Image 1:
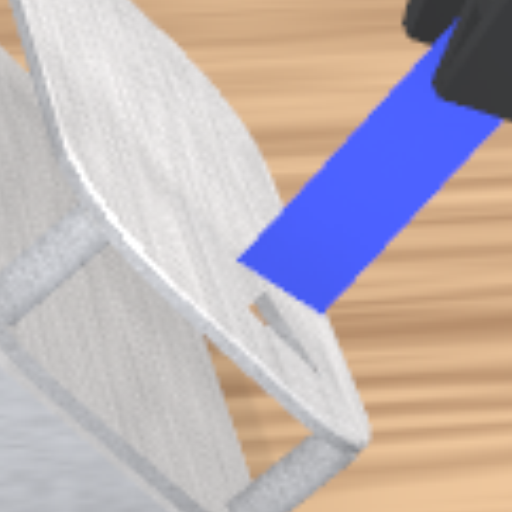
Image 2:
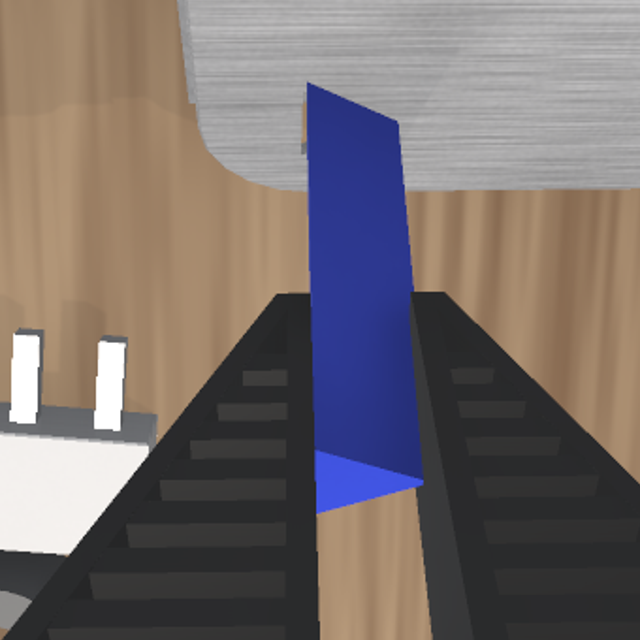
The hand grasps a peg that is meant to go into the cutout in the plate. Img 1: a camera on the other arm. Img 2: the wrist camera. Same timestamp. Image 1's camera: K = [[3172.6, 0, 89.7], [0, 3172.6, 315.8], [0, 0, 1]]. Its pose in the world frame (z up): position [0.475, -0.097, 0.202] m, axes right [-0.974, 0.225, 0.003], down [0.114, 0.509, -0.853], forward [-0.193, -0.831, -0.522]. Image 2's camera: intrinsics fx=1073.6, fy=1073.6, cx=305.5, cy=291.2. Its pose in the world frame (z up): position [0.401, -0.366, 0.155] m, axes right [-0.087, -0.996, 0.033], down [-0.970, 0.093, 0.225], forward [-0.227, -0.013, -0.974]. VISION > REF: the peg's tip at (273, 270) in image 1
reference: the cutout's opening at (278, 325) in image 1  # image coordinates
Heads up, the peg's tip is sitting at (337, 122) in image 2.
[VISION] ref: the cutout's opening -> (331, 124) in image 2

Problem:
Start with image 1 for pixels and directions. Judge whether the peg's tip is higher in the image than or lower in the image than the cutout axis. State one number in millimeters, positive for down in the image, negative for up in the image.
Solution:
-4.8
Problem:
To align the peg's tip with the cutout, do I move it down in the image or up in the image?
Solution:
Down
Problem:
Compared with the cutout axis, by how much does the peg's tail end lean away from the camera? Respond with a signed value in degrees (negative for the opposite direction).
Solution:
-6
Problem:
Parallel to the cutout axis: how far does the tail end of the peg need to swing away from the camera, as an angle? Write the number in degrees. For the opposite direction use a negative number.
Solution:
6
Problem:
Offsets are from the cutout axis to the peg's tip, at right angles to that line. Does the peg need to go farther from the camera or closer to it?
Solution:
Farther from the camera, by 2.6 mm.
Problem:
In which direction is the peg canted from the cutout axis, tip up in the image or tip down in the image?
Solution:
Down
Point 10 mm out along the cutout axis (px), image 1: (349, 266)
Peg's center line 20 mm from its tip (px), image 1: (398, 134)
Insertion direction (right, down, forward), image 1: [-0.74, 0.62, 0.26]
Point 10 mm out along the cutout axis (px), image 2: (335, 193)
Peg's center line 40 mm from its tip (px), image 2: (350, 423)
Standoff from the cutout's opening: 3.9 mm
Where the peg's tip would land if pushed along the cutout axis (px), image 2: (336, 95)
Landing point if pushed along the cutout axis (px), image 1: (245, 293)
